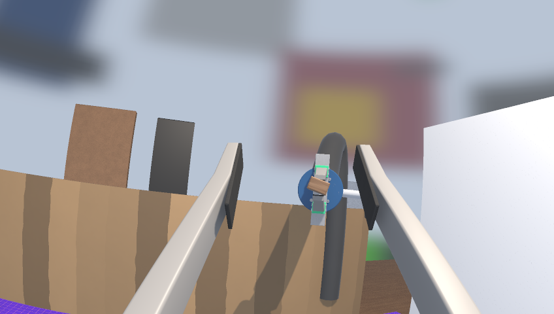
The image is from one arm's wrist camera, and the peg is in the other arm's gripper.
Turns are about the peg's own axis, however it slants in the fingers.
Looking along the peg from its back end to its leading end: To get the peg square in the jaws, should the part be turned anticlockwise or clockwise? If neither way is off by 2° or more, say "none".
Clockwise
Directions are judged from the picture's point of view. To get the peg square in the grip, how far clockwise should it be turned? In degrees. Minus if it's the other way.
-18
